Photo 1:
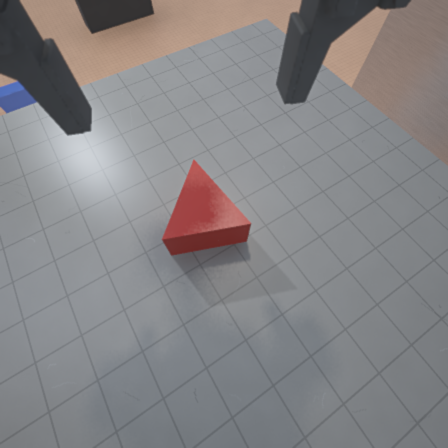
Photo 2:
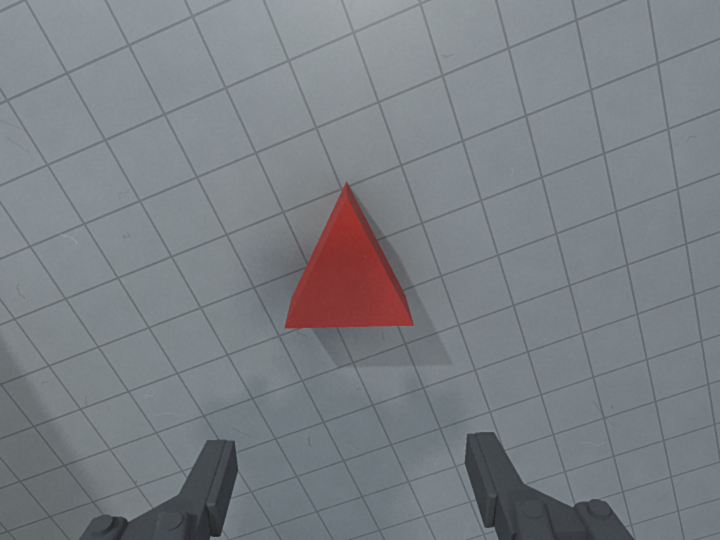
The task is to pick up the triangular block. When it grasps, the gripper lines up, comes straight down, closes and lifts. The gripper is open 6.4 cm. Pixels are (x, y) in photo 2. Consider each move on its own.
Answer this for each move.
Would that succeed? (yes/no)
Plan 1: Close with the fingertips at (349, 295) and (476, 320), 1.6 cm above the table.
no
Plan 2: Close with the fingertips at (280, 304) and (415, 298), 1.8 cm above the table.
yes
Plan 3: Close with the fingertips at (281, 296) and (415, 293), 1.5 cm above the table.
yes
